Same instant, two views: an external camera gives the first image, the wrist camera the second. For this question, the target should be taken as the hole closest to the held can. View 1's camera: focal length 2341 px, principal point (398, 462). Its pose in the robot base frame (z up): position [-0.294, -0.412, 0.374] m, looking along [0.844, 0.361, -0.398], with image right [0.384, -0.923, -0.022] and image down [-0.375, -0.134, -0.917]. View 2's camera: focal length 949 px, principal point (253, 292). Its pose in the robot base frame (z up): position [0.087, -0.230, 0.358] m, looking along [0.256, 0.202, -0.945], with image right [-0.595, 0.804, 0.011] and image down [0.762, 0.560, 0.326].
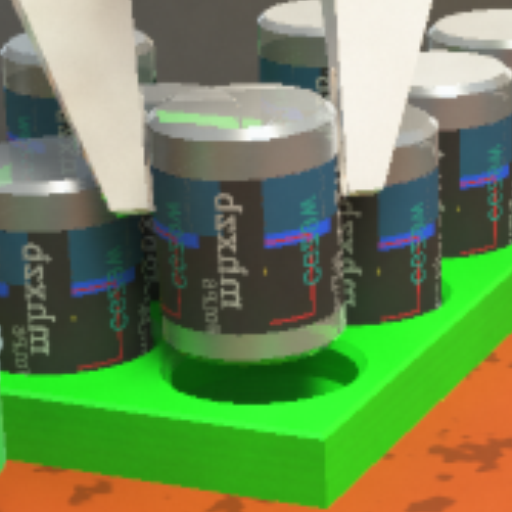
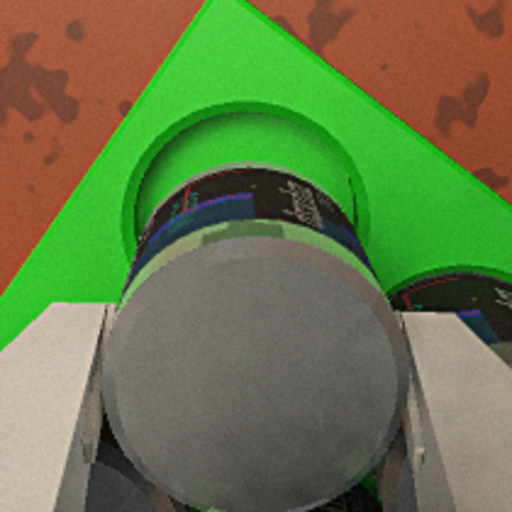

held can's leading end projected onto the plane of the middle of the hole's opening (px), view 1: (256, 355)
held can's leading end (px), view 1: (255, 335)
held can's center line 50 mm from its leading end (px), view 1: (240, 107)
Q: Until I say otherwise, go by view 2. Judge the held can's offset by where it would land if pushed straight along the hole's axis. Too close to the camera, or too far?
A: Too far.
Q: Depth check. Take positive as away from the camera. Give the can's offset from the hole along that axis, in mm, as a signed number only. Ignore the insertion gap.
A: +6
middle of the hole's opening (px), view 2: (245, 227)
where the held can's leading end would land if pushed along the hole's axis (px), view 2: (248, 261)
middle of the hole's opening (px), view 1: (263, 365)
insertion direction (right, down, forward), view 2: [-0.01, -0.33, 0.95]
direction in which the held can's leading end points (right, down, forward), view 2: [-0.03, -0.32, 0.95]
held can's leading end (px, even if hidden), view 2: (248, 269)
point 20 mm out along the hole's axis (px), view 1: (259, 276)
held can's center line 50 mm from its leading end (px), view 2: (256, 390)
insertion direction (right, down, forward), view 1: [0.02, 0.92, 0.40]
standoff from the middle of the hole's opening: 4 mm
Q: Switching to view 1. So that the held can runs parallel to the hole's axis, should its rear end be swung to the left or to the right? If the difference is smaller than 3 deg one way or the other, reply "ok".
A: ok
